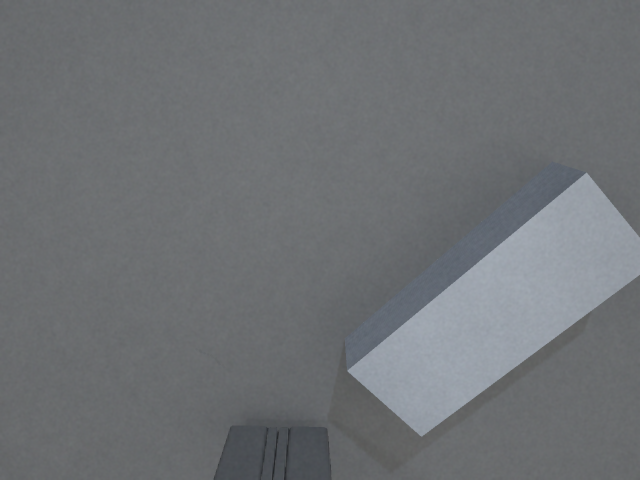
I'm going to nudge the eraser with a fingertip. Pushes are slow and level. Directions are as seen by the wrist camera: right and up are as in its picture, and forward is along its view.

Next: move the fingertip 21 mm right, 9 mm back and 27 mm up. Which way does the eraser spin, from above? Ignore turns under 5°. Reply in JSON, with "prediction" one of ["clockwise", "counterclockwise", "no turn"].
{"prediction": "clockwise"}
